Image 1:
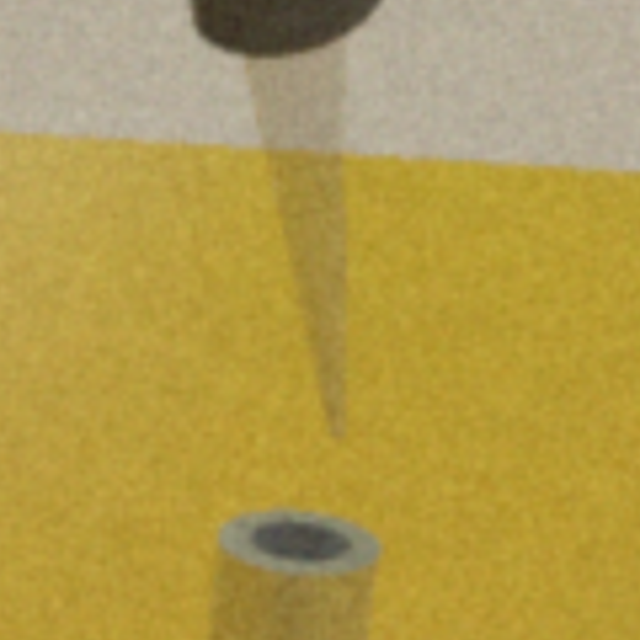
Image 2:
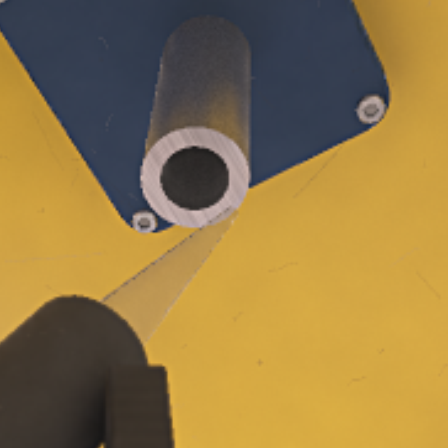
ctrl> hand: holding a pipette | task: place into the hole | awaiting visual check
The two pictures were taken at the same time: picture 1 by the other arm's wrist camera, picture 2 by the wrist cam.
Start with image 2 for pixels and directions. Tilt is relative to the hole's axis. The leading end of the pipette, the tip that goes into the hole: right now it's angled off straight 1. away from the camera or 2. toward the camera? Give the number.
1
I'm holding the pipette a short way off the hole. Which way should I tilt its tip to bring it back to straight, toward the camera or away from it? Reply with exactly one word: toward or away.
toward
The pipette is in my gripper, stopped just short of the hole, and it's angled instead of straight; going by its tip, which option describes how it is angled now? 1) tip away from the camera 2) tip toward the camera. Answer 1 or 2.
1
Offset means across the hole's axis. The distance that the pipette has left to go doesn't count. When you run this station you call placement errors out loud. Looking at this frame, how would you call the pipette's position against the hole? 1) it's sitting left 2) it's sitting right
2
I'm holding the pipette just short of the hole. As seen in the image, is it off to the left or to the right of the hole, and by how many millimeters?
To the right, 7.4 mm
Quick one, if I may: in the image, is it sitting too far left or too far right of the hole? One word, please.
right
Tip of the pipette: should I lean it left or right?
Left.
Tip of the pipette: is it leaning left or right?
Right.
